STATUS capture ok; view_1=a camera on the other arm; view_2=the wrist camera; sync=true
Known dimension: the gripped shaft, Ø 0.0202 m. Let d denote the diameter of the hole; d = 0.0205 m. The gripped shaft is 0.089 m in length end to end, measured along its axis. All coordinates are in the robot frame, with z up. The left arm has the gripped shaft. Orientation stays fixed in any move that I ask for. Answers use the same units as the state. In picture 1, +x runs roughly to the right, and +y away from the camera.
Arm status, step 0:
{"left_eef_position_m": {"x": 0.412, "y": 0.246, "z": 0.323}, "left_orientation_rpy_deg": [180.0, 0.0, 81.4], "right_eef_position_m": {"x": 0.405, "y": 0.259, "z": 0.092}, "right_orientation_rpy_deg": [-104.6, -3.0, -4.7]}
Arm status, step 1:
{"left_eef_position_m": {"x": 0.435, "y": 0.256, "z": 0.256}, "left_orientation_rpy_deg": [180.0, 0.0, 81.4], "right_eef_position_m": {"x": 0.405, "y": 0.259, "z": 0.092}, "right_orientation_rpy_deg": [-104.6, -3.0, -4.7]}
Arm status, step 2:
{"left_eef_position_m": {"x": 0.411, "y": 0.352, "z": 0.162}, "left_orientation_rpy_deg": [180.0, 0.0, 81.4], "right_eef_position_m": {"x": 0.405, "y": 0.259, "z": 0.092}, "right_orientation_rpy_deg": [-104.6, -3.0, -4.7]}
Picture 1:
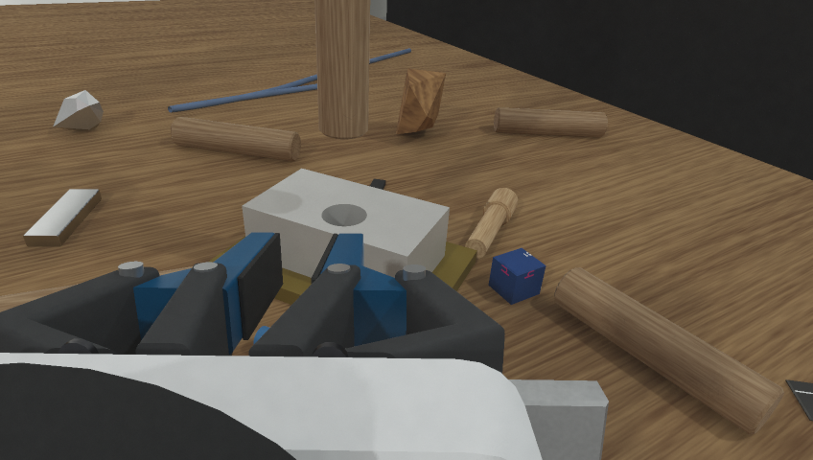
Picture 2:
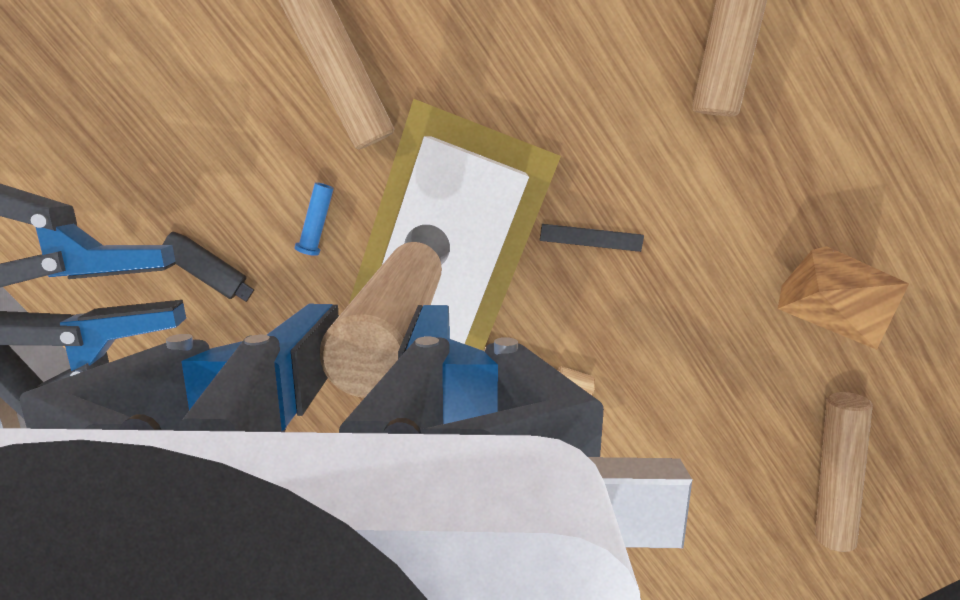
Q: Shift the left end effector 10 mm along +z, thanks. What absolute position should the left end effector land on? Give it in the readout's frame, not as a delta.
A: {"x": 0.411, "y": 0.352, "z": 0.172}
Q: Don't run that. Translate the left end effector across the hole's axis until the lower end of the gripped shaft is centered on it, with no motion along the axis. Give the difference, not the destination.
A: {"x": 0.000, "y": 0.000, "z": 0.000}
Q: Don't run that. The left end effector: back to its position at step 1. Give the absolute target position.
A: {"x": 0.435, "y": 0.256, "z": 0.256}
